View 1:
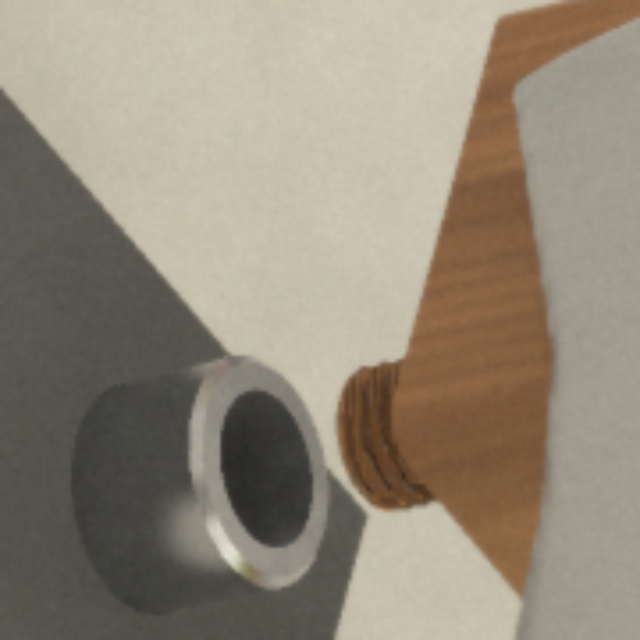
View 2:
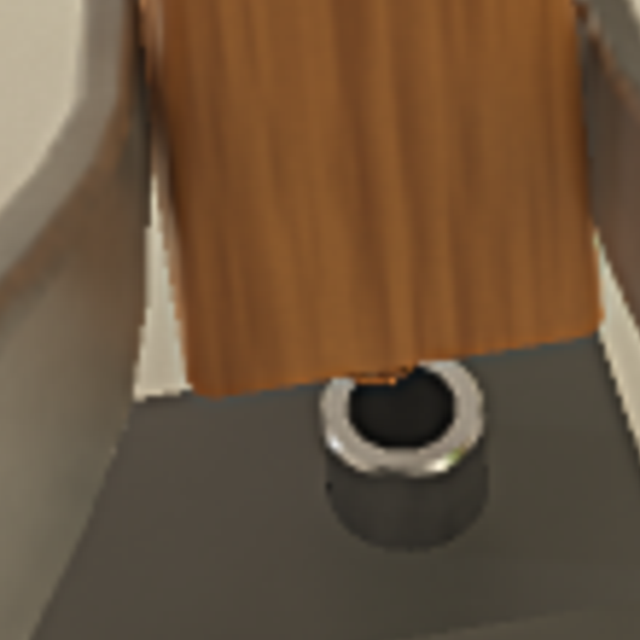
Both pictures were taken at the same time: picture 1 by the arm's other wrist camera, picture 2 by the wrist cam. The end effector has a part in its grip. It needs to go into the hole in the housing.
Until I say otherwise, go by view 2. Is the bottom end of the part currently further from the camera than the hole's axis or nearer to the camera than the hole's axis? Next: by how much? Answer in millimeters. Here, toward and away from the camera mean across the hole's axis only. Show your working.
View 2: tip at (373, 346), hole at (401, 406)
View 1: tip at (374, 440), hole at (267, 468)
Let g be the gap along the axis, d the offset away from view 2's camera, and s the offset to the right in view 2
s ≈ -1.3 mm
In view 2 it looks 3.4 mm out along the axis: 0.65 g + 0.76 d = 3.4
In view 1 it looks -0.1 mm across the axis (down is positive): -0.61 d + 0.79 s = -0.1
Solving: g = 7.0 mm, d = -1.5 mm
Final answer: 1.5 mm nearer
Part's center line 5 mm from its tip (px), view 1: (475, 416)
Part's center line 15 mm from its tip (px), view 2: (357, 158)
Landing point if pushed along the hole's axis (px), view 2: (380, 429)
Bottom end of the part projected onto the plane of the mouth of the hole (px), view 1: (238, 472)
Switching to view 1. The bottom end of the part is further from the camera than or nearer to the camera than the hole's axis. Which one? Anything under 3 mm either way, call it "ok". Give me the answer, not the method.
ok
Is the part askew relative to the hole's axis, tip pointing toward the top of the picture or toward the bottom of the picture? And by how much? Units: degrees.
0 degrees
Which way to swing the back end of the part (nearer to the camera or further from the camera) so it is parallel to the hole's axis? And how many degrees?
0 degrees
